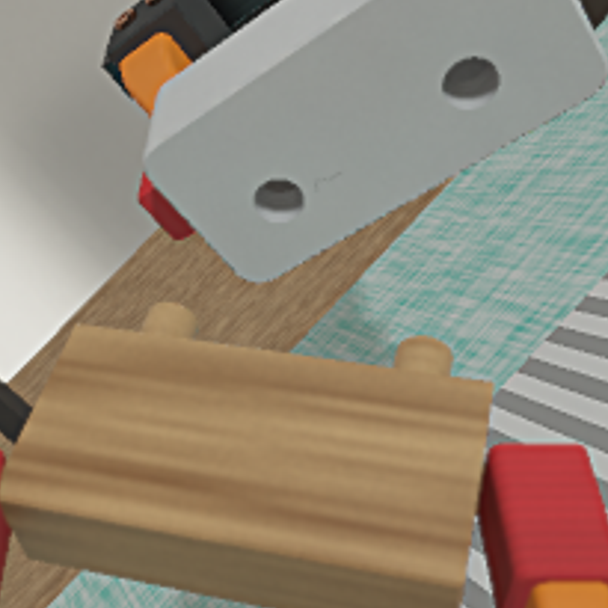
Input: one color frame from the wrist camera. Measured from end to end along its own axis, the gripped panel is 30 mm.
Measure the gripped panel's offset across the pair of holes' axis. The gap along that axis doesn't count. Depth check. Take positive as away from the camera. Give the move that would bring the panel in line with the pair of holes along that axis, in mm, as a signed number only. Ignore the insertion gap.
-6.4

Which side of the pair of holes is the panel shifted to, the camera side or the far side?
The far side, 6.4 mm.

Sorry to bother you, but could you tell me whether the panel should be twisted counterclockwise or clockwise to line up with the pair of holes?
Counterclockwise

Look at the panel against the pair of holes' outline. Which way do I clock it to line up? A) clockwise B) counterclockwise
B

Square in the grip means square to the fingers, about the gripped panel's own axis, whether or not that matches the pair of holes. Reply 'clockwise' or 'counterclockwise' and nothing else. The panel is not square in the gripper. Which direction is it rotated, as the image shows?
counterclockwise

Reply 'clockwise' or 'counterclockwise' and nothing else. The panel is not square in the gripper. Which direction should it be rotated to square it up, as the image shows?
clockwise

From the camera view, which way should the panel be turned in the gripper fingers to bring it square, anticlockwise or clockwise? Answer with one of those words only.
clockwise

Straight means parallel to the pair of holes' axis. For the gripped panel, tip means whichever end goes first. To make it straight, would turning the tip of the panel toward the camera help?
No

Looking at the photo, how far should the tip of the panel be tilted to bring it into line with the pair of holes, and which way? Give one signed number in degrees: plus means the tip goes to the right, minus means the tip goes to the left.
-14°

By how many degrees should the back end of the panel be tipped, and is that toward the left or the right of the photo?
14°, toward the right.

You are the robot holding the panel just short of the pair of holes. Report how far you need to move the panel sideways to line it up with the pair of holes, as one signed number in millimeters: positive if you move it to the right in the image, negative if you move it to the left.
+9.6 mm

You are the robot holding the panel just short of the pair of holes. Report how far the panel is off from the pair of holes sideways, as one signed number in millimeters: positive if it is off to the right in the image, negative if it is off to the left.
-9.6 mm
